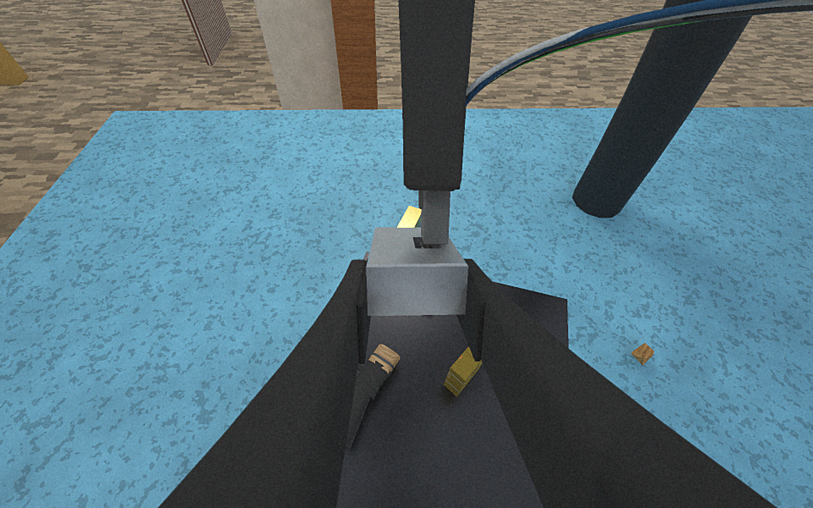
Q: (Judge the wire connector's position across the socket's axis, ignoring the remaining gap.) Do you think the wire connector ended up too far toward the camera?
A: No

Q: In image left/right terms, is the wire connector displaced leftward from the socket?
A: No

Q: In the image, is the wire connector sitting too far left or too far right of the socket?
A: Right
